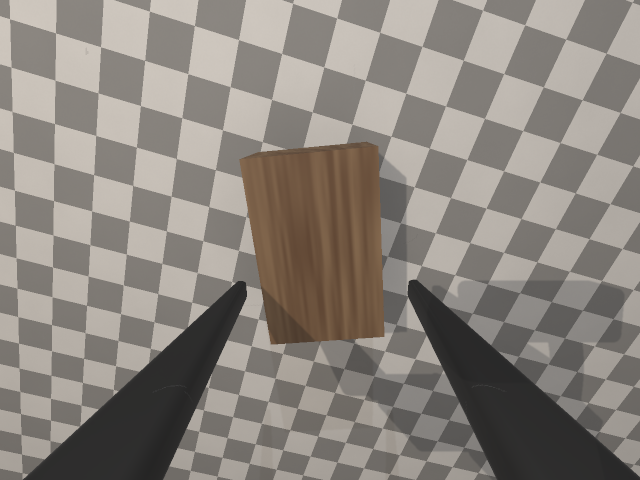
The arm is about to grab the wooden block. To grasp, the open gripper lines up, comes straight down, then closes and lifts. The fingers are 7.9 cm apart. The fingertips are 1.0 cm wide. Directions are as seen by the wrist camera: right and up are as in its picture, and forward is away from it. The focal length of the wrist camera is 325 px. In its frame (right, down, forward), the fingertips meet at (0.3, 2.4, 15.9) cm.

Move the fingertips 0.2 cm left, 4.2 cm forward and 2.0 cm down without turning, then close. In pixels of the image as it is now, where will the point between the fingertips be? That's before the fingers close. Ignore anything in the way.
(323, 310)

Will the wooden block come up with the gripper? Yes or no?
Yes

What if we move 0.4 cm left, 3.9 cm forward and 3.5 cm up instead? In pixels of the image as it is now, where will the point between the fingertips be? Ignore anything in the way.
(318, 221)

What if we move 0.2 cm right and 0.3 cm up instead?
(332, 283)

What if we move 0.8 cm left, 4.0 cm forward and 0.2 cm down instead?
(311, 281)

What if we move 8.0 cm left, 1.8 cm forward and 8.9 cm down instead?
(180, 446)

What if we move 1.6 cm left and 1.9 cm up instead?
(294, 249)

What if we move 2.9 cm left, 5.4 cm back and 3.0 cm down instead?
(240, 408)

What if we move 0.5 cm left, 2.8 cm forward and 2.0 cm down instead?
(318, 315)
